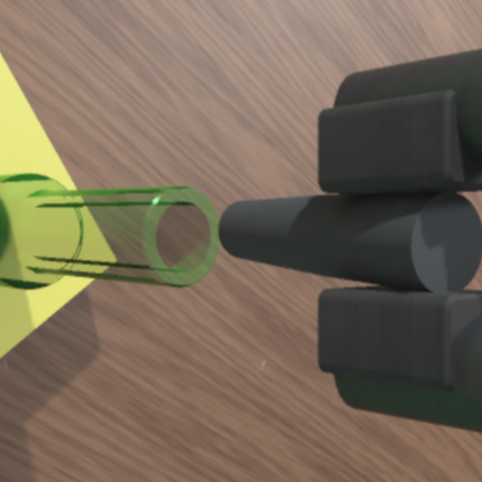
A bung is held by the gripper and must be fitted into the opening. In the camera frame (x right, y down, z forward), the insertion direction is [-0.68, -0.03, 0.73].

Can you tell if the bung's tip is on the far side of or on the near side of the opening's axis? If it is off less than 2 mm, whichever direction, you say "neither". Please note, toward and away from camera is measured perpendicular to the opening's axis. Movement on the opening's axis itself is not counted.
far side

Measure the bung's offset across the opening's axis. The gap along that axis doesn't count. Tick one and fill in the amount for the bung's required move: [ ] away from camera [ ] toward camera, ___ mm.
Toward camera, 3 mm

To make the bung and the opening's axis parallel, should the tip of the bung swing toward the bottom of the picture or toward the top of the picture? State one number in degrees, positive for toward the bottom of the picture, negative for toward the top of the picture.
1

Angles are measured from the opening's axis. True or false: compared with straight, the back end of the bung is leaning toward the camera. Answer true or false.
true

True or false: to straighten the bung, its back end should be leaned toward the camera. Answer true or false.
false

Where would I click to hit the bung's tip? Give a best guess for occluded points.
(242, 229)

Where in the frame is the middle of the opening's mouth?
(184, 237)

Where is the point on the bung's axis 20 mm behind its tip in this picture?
(321, 235)

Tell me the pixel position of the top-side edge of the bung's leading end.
(243, 200)

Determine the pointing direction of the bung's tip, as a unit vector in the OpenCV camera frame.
[-0.55, -0.05, 0.83]

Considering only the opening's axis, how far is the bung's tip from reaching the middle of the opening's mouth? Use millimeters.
11 mm

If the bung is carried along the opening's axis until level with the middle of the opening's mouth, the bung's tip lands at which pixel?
(199, 228)

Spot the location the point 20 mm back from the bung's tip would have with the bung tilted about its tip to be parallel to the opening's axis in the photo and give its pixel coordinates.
(339, 231)
